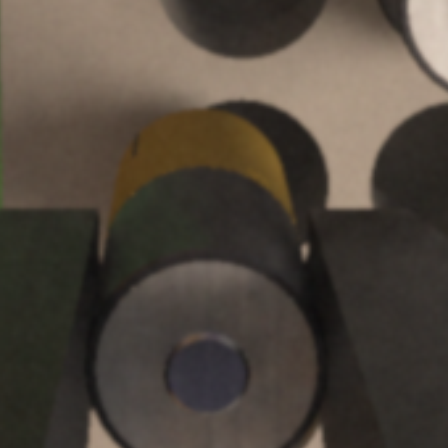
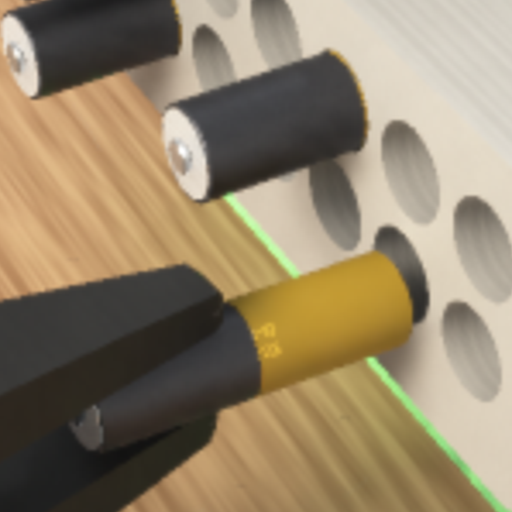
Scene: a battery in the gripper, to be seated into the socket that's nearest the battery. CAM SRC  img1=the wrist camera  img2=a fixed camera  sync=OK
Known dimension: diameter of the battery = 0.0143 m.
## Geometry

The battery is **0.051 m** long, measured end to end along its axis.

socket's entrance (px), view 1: (242, 185)
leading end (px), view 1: (199, 191)
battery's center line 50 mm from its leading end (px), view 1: (206, 369)
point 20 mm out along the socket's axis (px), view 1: (239, 240)
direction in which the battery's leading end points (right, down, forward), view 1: [0.00, -0.16, 0.99]
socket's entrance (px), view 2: (400, 274)
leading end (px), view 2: (387, 298)
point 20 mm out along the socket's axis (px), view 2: (280, 320)
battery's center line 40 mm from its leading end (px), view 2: (143, 383)
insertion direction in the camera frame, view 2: [0.87, -0.37, 0.33]
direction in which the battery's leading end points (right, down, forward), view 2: [0.87, -0.35, 0.36]
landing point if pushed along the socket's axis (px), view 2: (399, 293)
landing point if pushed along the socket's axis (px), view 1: (200, 186)
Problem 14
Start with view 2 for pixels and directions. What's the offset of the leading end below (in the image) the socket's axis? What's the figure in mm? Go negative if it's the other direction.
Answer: +2.5
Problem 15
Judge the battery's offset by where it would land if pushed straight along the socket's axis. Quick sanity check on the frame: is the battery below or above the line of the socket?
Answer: Below
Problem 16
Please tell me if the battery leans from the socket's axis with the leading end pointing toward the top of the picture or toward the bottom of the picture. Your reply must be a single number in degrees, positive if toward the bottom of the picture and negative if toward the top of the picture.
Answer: +2
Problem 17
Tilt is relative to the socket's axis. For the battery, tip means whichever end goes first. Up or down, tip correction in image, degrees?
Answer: Up 2°
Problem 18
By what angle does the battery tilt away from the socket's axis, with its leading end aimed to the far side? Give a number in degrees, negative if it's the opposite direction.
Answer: +2
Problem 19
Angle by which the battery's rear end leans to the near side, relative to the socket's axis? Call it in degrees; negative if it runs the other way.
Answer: +2
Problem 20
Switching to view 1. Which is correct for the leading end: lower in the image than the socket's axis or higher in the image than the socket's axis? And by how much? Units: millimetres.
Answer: lower, 0.1 mm
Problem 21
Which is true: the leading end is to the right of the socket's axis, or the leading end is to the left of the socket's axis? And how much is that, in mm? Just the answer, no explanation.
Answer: left, 3.5 mm
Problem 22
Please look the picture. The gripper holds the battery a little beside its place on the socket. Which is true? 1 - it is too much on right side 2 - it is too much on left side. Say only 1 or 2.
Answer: 2
